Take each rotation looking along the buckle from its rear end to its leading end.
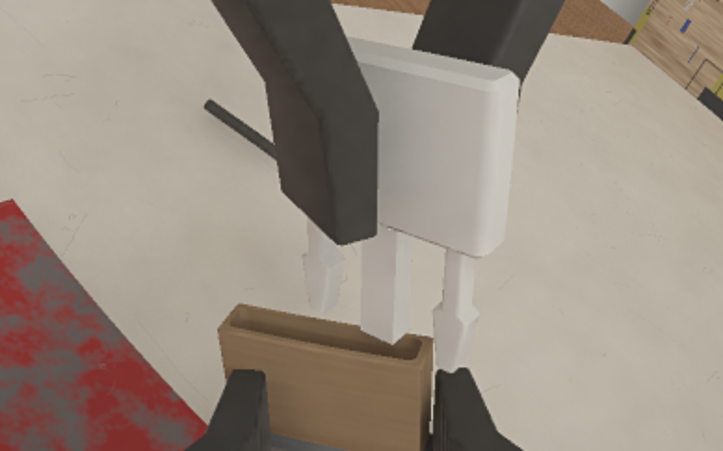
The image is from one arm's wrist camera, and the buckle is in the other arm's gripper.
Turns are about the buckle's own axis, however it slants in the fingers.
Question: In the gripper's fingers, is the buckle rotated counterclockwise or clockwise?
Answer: Counterclockwise

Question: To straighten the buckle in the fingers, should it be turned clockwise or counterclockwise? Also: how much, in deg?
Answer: Clockwise, 23 degrees
